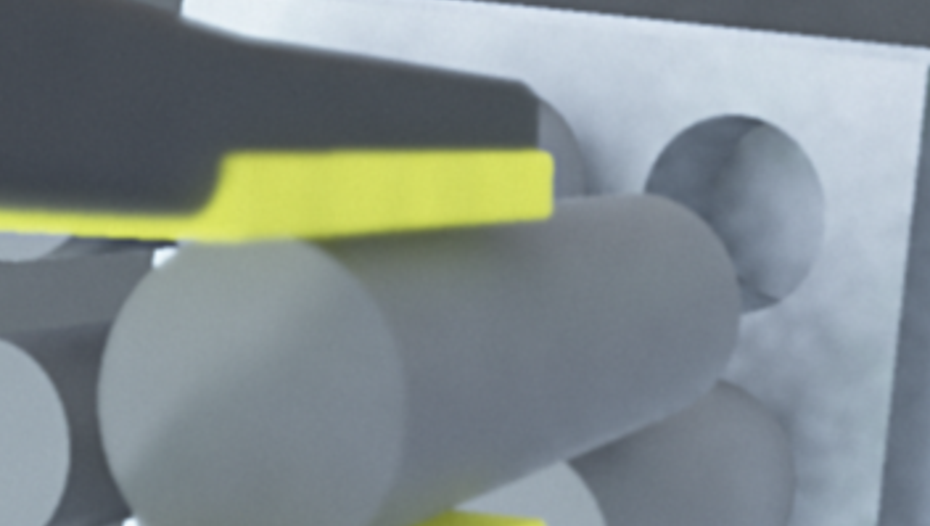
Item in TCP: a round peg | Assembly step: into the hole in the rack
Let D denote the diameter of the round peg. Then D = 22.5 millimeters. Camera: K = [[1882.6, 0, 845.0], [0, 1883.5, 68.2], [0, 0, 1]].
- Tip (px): (633, 306)
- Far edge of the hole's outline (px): (641, 226)
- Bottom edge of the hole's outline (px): (744, 314)
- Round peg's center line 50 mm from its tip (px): (382, 370)
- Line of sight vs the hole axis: 23°
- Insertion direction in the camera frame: [0.33, 0.04, 0.94]
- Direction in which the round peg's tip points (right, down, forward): [0.26, 0.03, 0.96]
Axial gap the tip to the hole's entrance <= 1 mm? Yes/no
No
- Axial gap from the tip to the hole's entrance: 31 mm
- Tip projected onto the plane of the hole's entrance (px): (752, 285)
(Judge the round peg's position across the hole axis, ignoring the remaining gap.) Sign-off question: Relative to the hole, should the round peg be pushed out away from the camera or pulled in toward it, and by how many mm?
Out away from the camera, 1 mm
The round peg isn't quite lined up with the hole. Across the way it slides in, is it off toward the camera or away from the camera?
toward
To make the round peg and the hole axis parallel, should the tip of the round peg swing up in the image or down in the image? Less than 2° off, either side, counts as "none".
none
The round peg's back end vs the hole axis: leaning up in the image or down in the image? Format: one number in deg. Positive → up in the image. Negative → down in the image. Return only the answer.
-1
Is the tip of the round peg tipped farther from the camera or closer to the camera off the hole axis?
Farther
